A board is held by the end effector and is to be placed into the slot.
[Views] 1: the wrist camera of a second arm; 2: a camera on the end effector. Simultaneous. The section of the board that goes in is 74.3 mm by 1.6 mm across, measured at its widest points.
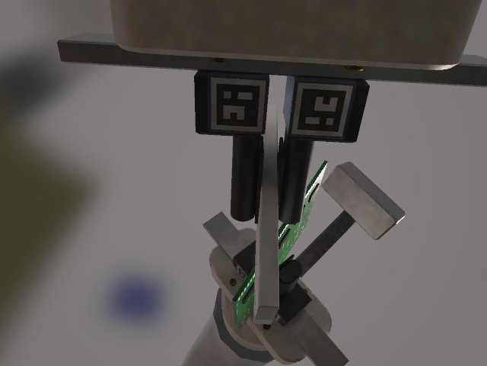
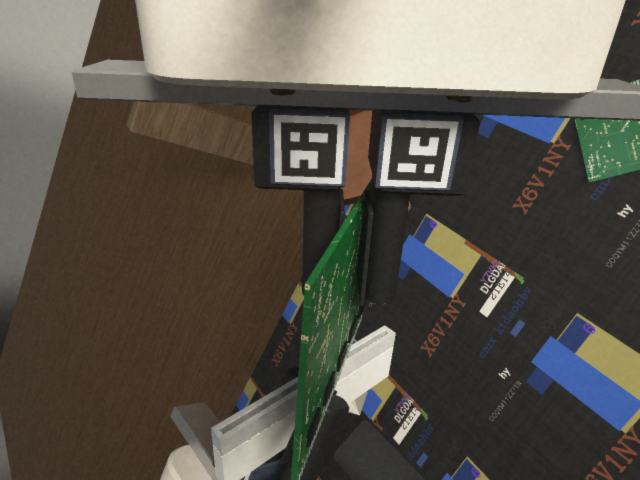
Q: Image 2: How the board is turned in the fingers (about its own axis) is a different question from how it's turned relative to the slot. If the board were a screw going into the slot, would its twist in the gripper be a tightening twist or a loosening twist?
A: It would be a tightening twist of 17 degrees.

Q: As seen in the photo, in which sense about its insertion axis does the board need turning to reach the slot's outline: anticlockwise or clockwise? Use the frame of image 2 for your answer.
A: clockwise

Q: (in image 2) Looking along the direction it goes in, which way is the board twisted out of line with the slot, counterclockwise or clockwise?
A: It's twisted 31° counterclockwise out of line.

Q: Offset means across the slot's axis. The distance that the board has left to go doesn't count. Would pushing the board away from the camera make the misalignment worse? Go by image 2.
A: No

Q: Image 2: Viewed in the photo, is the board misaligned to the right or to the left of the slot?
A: Right

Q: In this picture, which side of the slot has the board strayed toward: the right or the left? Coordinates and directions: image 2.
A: It has strayed toward the right.
